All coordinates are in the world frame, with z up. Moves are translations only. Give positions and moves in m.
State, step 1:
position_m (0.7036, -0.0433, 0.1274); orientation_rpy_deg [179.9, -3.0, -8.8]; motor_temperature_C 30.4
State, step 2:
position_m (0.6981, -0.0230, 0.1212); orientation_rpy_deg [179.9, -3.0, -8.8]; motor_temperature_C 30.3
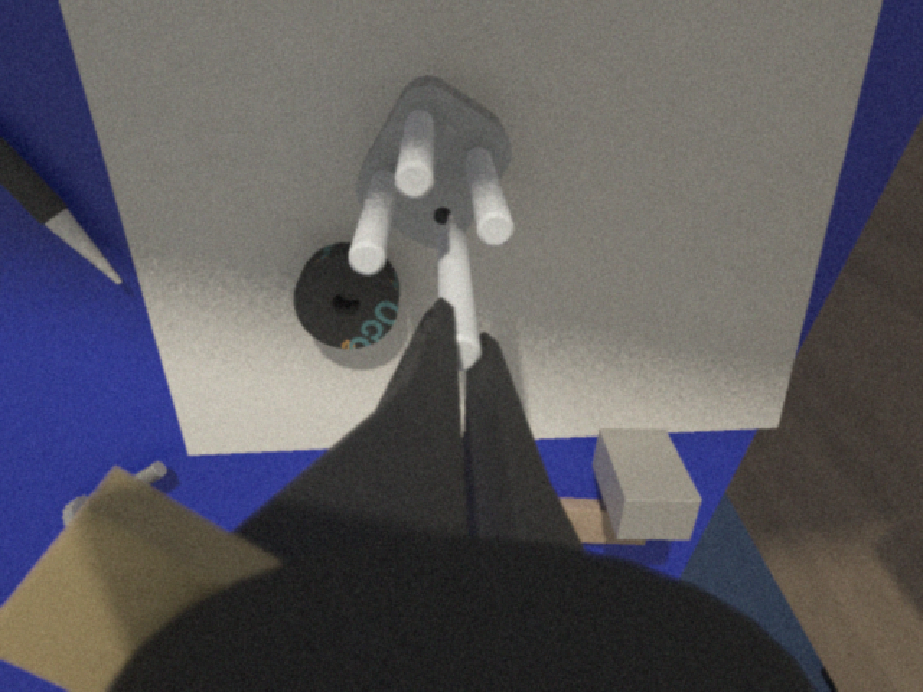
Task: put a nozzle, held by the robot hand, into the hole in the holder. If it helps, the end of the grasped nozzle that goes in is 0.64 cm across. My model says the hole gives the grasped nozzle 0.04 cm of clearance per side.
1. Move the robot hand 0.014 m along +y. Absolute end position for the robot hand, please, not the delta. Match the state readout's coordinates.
(0.6981, -0.0090, 0.1212)
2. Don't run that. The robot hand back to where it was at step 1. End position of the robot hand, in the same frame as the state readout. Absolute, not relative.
(0.7036, -0.0433, 0.1274)
